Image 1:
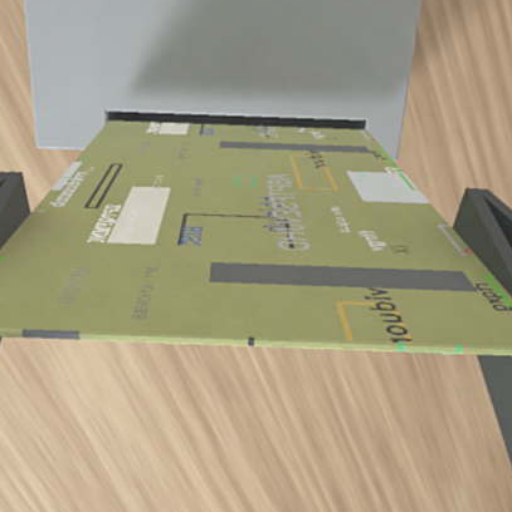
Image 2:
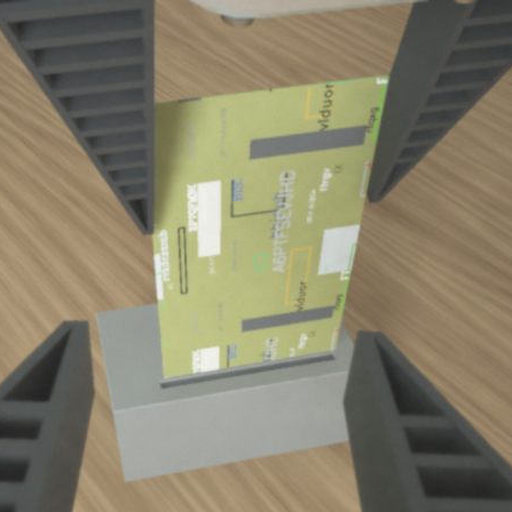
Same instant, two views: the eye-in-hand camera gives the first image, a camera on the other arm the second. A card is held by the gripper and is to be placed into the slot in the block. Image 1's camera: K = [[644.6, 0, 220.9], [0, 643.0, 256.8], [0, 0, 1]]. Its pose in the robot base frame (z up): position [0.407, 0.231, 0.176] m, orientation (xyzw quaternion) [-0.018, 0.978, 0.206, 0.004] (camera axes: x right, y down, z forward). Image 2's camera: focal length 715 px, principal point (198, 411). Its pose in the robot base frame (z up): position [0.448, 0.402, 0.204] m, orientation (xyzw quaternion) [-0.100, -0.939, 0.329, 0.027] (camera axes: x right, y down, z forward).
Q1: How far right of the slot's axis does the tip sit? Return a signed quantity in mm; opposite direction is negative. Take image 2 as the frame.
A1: 0.3
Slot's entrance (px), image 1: (236, 121)
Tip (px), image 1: (237, 127)
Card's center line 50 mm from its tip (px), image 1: (240, 206)
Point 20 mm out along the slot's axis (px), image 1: (237, 144)
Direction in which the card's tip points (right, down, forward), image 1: [0.02, -0.40, 0.92]
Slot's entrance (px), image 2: (249, 369)
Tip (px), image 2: (250, 363)
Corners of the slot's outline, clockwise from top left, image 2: (160, 381), (333, 352), (335, 358), (161, 387)
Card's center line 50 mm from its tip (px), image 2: (259, 229)
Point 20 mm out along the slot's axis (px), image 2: (251, 323)
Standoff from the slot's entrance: 3.6 mm
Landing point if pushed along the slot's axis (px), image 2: (250, 370)
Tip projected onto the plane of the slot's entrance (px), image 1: (237, 123)
